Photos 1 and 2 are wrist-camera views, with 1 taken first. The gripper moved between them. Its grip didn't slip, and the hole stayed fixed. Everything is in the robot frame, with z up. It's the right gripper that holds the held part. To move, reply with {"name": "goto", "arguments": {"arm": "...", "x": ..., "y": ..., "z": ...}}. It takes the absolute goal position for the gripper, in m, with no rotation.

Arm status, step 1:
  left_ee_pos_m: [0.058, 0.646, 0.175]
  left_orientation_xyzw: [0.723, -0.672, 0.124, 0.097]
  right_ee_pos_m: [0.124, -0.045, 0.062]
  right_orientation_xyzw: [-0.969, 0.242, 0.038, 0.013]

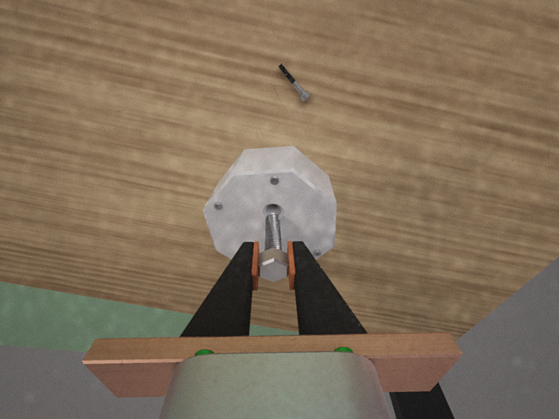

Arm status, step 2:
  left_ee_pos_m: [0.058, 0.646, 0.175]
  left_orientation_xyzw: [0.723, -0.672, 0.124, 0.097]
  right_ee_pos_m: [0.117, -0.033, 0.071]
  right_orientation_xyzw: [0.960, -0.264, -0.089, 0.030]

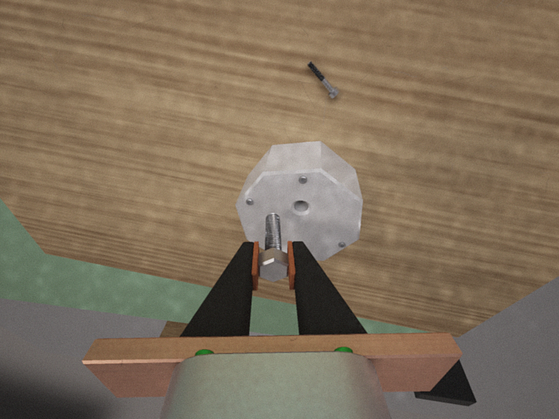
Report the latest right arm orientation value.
[0.960, -0.264, -0.089, 0.030]
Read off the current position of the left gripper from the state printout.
[0.058, 0.646, 0.175]
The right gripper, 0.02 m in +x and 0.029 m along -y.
{"name": "goto", "arguments": {"arm": "right", "x": 0.137, "y": -0.062, "z": 0.071}}
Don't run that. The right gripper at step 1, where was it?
[0.124, -0.045, 0.062]
